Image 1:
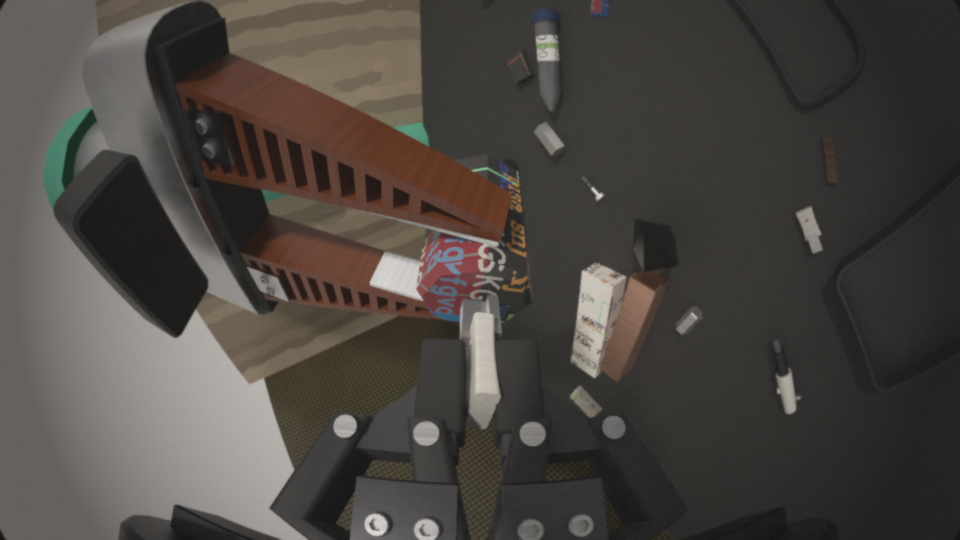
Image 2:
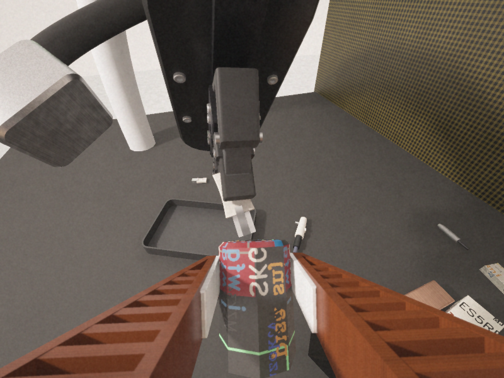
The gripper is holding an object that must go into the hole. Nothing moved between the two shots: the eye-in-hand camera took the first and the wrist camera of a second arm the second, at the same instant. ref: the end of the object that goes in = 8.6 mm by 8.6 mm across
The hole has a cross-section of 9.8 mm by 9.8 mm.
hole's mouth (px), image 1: (481, 304)
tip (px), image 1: (478, 305)
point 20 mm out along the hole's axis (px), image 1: (479, 373)
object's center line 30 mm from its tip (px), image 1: (481, 405)
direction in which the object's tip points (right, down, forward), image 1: [-0.02, -0.58, 0.81]
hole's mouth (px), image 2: (256, 240)
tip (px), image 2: (247, 234)
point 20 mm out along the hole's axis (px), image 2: (254, 198)
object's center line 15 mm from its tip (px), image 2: (237, 204)
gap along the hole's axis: 2.9 mm
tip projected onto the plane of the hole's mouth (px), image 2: (247, 241)
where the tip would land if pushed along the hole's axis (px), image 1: (478, 296)
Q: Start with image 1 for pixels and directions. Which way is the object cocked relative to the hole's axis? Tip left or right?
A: left
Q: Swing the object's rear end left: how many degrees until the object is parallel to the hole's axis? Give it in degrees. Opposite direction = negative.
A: 2
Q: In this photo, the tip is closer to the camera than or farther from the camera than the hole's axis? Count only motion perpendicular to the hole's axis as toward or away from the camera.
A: closer
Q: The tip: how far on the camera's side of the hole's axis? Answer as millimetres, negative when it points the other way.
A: 4.3
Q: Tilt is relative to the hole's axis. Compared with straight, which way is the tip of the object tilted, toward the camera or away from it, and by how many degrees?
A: Away from the camera, 16°
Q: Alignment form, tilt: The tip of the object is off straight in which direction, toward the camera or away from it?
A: The tip is off straight by 16° away from the camera.
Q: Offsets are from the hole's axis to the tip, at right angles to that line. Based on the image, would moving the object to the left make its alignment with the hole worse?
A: Yes
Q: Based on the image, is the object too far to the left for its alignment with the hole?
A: Yes
